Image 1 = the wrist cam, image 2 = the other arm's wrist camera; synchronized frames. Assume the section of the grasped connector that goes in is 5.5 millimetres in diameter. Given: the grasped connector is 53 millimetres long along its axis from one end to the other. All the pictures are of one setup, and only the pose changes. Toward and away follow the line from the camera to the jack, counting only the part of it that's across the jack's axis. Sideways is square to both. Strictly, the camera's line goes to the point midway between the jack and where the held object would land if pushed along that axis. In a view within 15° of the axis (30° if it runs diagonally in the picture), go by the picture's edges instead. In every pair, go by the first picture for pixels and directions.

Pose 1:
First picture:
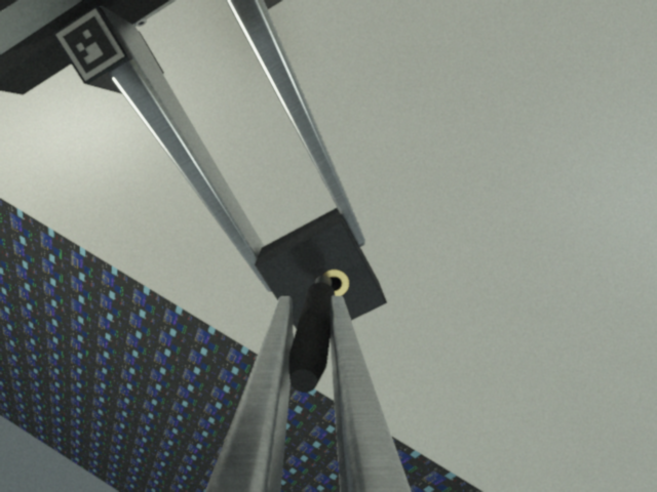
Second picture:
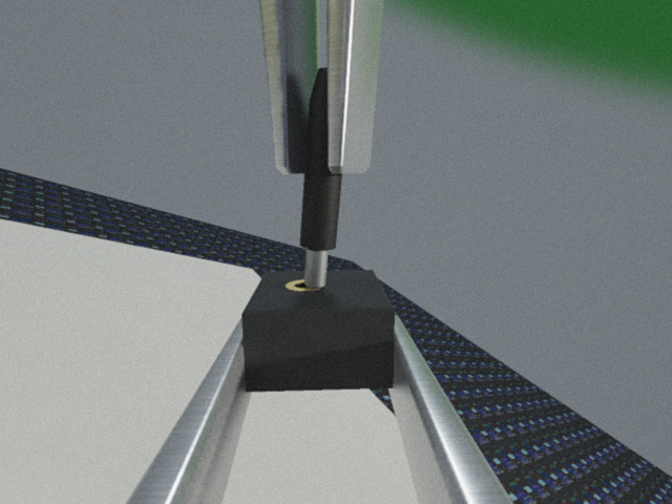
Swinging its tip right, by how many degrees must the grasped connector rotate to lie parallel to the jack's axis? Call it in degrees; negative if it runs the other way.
-6
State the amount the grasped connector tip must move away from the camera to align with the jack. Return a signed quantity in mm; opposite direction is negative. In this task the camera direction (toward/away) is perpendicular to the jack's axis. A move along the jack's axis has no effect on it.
1.4
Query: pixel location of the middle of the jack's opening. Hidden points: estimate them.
(333, 283)

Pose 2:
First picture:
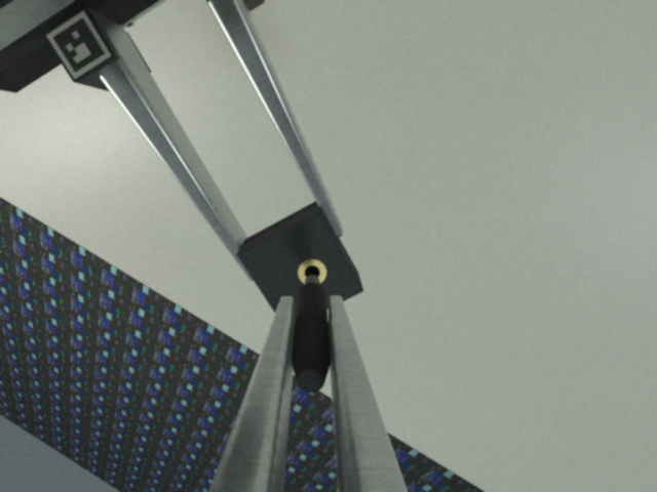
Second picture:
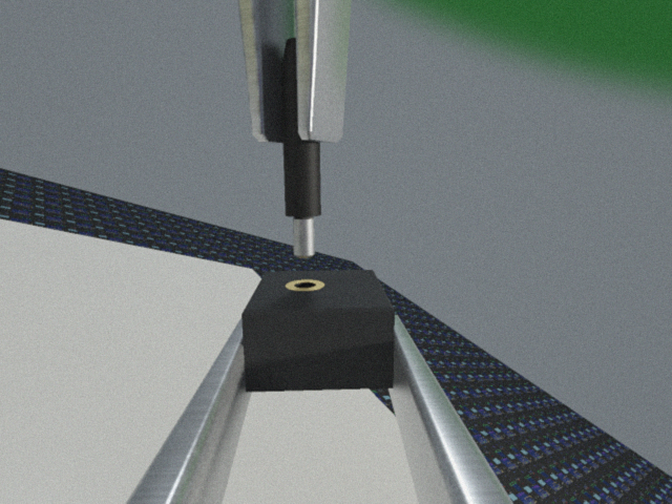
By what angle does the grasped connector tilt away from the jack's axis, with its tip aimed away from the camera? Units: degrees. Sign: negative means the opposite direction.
0
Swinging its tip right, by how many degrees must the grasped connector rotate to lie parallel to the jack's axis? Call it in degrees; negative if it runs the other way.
0
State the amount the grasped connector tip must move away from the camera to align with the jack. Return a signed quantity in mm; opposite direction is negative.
0.0
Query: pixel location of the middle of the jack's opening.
(312, 272)

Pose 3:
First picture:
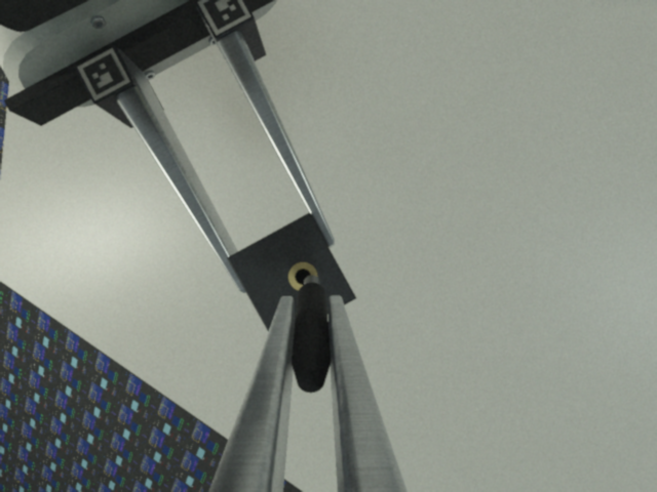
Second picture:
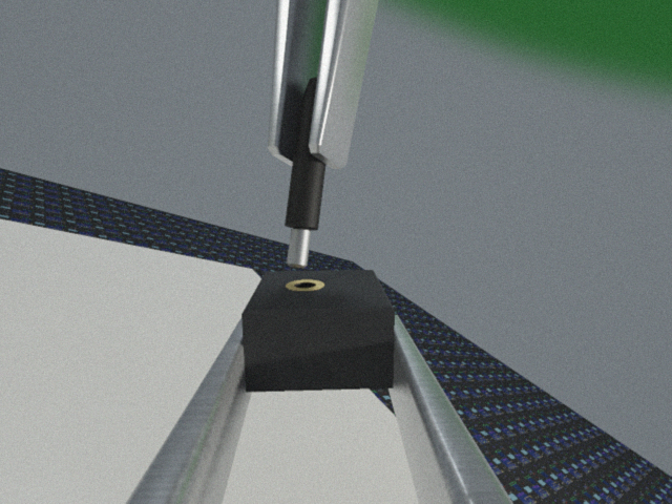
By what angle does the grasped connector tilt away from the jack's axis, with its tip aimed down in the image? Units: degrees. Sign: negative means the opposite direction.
-17
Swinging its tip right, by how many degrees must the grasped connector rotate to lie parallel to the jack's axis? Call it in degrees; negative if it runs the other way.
1
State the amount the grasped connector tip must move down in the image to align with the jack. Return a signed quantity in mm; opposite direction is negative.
-1.2
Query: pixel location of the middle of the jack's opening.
(303, 276)

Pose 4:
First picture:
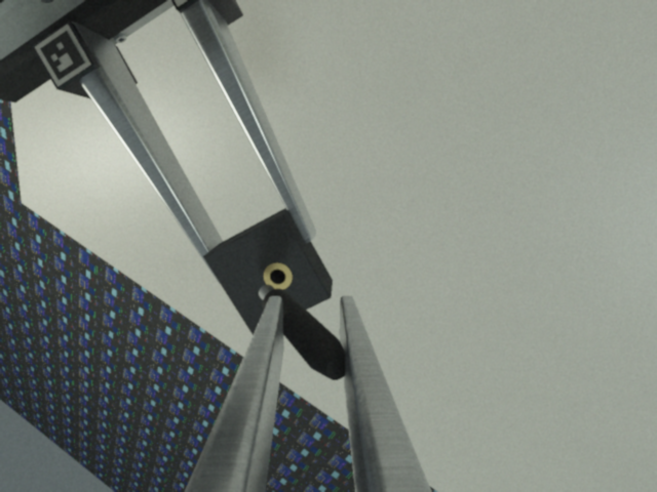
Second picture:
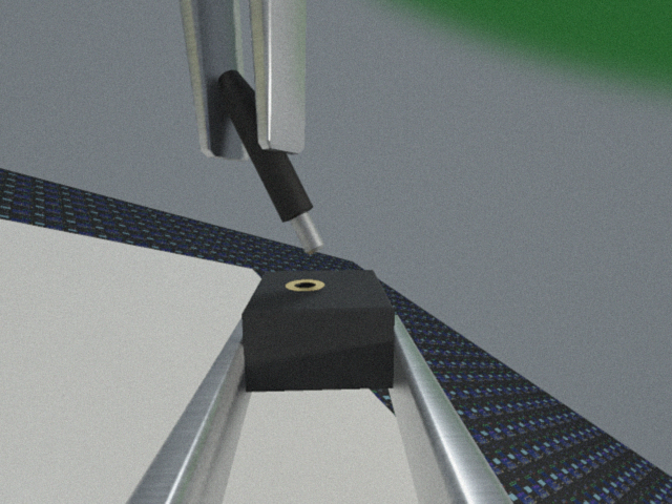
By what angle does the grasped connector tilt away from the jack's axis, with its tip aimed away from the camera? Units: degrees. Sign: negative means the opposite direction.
16
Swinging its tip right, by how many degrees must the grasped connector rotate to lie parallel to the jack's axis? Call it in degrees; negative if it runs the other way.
25
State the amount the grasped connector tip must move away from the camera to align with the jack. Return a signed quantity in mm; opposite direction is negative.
-3.0
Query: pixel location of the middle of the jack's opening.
(277, 276)
